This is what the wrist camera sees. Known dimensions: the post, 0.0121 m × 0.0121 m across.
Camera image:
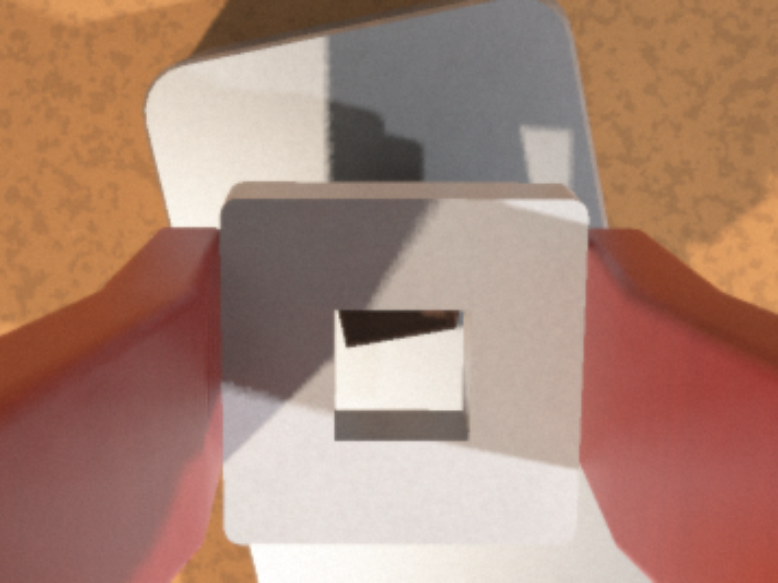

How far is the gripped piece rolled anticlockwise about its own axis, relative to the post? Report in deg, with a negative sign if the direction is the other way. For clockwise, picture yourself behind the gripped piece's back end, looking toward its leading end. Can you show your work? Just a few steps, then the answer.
Across its leading end, its midline runs from (229, 348) to (568, 349)
Matched to the post, that would run from (234, 383) to (565, 313)
So it's rolled about 12° clockwise
Final answer: -12
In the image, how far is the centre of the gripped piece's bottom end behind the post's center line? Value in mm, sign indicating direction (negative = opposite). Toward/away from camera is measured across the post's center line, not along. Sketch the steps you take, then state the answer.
Leading end at (399, 348), post at (388, 286)
Gap along the axis ≈ 5.4 mm
Pushed straight on, it lands at (403, 334)
Its miss has a component of 40.2 px away from the viewer
Scale that way ≈ 9.06 px/mm
Offset = 40.2 / 9.06 = 4.4 mm
Final answer: 4.4
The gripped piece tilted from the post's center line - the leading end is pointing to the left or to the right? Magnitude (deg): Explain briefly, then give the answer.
Leading end at (399, 348)
10 mm back along its center line: (402, 377)
If it were straight, that would be at (390, 378)
The difference has a component of 11.2 px to the right
At about 10.38 px/mm, that's 11.2 / 10.38 = 1.1 mm
Its back end leans asin(1.1 / 10) = 6° that way, so its leading end points to the left
Final answer: 6 degrees left
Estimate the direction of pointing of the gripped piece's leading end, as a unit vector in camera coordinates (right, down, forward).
[-0.01, -0.22, 0.98]
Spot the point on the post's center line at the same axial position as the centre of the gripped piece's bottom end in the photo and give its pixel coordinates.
(383, 300)
